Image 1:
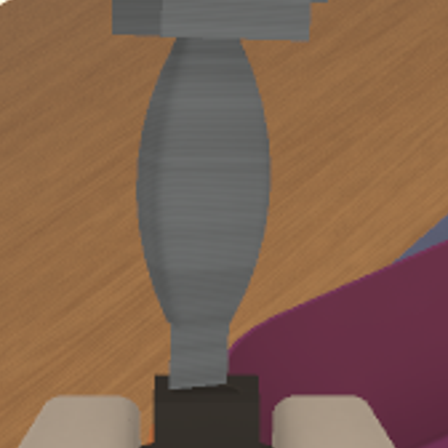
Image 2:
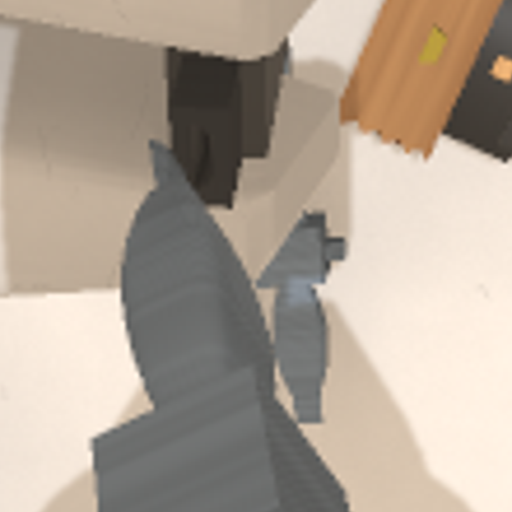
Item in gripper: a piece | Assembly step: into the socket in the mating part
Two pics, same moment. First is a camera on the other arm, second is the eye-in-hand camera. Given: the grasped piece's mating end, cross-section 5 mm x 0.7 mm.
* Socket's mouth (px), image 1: [206, 388]
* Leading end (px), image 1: [196, 385]
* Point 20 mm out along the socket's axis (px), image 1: [206, 153]
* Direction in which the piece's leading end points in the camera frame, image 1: [-0.03, 1.00, 0.01]
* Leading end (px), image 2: [170, 160]
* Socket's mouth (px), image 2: [201, 158]
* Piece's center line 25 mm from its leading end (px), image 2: [216, 436]
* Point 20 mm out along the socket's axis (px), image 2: [154, 363]
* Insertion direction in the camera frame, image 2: [0.10, -0.53, 0.84]
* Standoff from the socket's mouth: 1.4 mm
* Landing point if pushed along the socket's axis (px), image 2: [173, 147]
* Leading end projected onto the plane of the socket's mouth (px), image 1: [196, 401]
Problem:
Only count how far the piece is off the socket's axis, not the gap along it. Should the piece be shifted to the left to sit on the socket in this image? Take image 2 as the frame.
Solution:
No
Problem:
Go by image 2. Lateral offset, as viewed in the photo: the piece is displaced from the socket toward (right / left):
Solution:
Left
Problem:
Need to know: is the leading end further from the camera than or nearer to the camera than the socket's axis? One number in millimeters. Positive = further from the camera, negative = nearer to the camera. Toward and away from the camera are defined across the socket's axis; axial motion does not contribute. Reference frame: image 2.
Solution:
-0.3
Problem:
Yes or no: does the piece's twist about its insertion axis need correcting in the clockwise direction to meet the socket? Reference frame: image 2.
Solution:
Yes
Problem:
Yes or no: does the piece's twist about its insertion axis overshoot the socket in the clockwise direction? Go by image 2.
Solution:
No
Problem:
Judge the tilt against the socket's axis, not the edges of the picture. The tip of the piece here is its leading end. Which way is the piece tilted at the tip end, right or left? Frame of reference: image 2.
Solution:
Left
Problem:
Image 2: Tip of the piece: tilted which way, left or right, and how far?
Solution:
15° to the left
